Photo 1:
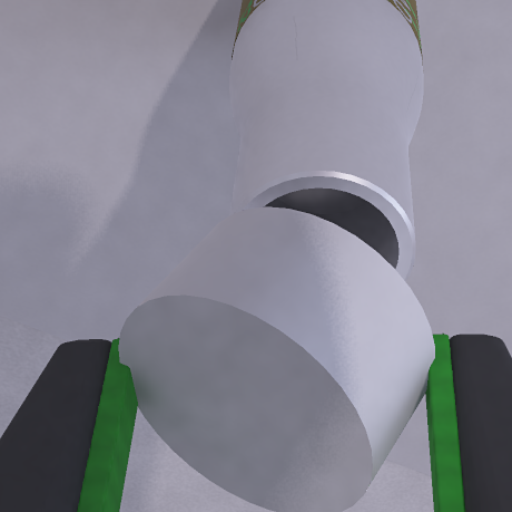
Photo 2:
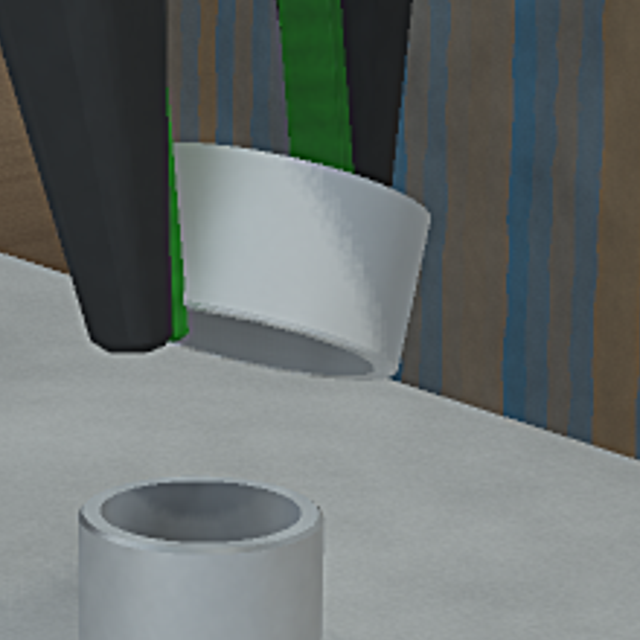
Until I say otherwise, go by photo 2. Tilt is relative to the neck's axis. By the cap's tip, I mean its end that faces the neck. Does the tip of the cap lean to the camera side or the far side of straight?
It leans to the camera side, by 24°.
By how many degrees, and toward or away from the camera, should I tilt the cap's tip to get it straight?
24 degrees, away from the camera.
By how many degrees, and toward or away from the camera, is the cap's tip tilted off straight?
24 degrees, toward the camera.
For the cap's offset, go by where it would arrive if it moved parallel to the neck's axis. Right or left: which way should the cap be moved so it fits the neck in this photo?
left
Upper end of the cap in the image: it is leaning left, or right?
right
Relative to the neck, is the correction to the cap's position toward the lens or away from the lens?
Away from the lens
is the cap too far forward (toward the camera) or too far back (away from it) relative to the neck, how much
too far forward, 1.7 mm
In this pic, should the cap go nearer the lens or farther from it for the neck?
Farther
